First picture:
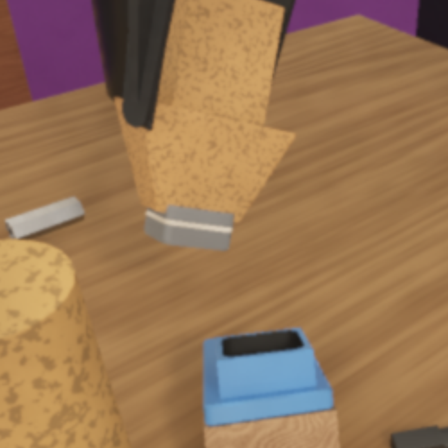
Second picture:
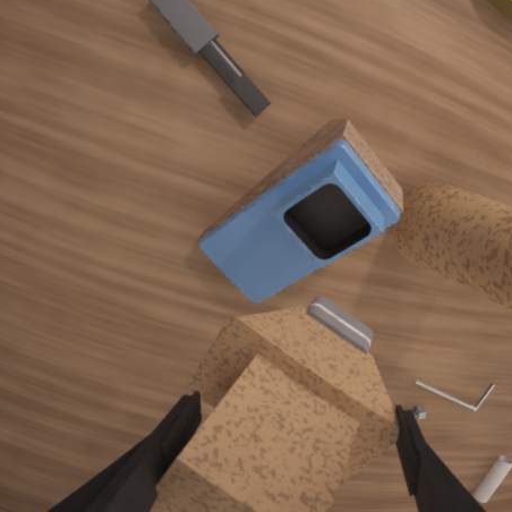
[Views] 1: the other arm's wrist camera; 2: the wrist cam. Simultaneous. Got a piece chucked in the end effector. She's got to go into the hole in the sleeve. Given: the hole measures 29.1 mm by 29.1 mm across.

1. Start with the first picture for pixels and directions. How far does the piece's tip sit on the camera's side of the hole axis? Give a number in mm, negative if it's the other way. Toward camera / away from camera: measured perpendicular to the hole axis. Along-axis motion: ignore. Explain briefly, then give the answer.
The first picture: tip at (185, 241), hole at (261, 342)
The second picture: tip at (330, 334), hole at (327, 223)
Let g be the gap along the axis, d the offset away from the first picture's camera, and s the offset to the right in the first picture
s ≈ -23.7 mm
In the first picture it looks 40.0 mm out along the axis: 0.97 g + 0.26 d + 0.01 s = 40.0
In the second picture it looks 11.2 mm across the axis (right is positive): -0.63 d - 0.77 s = 11.2
Solving: g = 38.5 mm, d = 11.2 mm
Answer: -11.2

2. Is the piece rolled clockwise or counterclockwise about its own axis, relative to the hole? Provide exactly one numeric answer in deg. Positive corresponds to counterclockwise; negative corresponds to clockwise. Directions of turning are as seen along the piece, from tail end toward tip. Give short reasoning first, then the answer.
Across its tip, its midline runs from (153, 238) to (216, 245)
Matched to the hole, that would run from (151, 236) to (218, 247)
So it's rolled about 21° counterclockwise
Answer: +21

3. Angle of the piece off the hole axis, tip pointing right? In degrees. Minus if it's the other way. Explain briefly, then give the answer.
Tip at (185, 241)
50 mm back along its center line: (208, 106)
If it were straight, that would be at (170, 103)
The difference has a component of 37.1 px right
At about 2.85 px/mm, that's 37.1 / 2.85 = 13.0 mm
Its tail end leans asin(13.0 / 50) = 15° that way, so its tip points left
Answer: -15

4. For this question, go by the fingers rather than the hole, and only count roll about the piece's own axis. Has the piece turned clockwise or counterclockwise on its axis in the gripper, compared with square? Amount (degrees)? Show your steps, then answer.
Across its tip, its midline runs from (153, 238) to (216, 245)
Square in the fingers, that would run from (163, 241) to (206, 241)
So it's rolled about 30° clockwise
Answer: Clockwise, 30 degrees
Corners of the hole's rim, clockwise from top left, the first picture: (221, 337), (296, 328), (306, 348), (222, 358)
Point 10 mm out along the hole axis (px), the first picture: (259, 316)
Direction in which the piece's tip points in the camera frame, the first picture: [-0.19, 0.97, 0.12]
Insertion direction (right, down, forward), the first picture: [0.07, 0.98, 0.17]
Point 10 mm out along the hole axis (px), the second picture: (323, 236)
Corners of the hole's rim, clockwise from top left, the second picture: (278, 215), (332, 178), (376, 231), (322, 263)
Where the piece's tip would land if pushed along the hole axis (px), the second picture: (340, 274)
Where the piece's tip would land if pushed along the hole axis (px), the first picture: (196, 342)

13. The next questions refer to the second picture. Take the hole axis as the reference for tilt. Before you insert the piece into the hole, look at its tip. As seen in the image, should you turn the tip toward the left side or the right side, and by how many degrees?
The left side, 11 degrees

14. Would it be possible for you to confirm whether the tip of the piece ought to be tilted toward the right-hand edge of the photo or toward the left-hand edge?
It ought to be tilted toward the left-hand edge.

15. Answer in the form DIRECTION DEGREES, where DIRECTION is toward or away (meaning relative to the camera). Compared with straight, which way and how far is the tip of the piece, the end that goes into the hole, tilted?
away 11

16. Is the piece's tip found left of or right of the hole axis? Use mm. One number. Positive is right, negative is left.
+10.0
